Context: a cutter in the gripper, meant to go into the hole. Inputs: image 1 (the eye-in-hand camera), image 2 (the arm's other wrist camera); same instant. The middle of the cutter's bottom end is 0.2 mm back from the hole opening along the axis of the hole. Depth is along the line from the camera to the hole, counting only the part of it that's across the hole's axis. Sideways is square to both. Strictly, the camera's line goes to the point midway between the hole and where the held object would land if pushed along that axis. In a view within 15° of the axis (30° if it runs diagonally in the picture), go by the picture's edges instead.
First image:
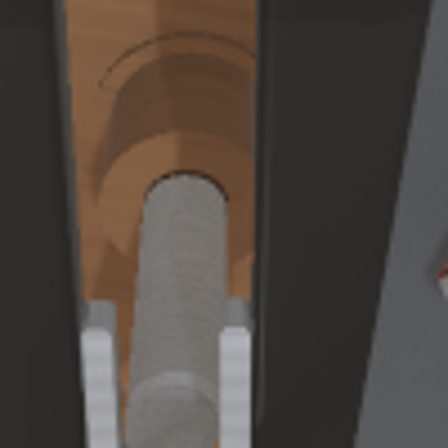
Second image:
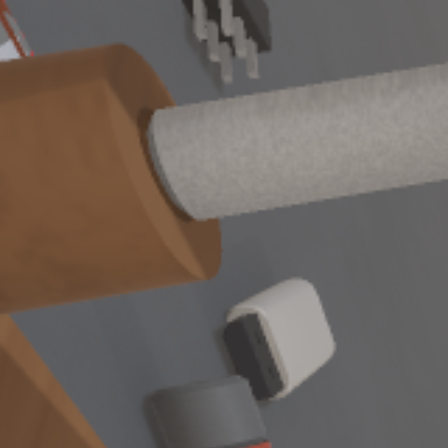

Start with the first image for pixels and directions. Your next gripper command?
It's lined up and straight, so slide it straight in.
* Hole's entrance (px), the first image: [186, 205]
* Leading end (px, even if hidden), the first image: [185, 206]
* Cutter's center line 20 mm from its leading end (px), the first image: [181, 293]
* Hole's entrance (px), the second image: [167, 165]
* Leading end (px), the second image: [170, 167]
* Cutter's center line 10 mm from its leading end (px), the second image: [292, 147]
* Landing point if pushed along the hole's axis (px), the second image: [168, 167]
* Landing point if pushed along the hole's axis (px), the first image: [185, 206]
